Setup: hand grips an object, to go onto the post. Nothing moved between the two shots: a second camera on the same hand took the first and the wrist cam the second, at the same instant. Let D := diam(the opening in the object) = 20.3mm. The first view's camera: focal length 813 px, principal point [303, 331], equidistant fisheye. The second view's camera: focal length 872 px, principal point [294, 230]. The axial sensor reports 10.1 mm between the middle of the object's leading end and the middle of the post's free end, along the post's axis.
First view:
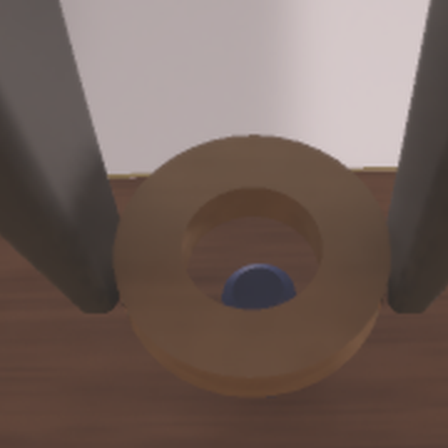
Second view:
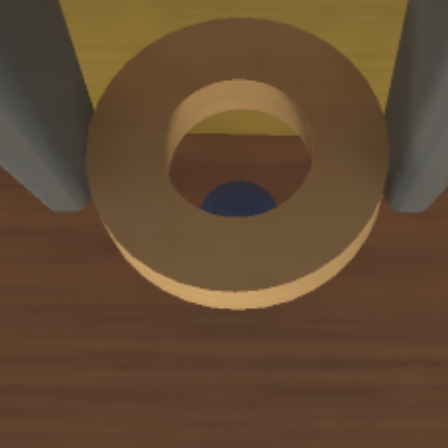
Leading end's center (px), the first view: [252, 273]
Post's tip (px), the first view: [257, 289]
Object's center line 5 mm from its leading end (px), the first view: [252, 257]
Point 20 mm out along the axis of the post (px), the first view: [248, 221]
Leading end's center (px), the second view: [241, 172]
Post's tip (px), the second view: [239, 214]
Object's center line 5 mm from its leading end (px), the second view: [239, 157]
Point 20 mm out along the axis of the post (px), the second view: [241, 164]
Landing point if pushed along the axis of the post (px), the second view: [240, 197]
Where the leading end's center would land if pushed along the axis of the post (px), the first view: [257, 304]

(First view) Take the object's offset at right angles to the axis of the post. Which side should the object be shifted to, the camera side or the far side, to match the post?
The far side, 3 mm.

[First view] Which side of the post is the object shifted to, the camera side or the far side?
The camera side, 3 mm.

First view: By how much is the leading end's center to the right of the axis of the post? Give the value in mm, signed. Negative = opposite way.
0

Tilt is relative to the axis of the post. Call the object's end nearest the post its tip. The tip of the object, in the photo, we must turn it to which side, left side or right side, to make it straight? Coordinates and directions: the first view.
right

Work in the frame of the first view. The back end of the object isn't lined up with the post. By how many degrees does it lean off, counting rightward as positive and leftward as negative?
+3°

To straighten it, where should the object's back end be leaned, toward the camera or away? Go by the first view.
It should be leaned away from the camera.

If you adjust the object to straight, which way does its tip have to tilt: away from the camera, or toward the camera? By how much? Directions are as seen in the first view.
Toward the camera, 3 degrees

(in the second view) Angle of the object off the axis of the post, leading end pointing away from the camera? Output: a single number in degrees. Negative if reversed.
-3

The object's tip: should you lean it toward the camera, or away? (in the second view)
away
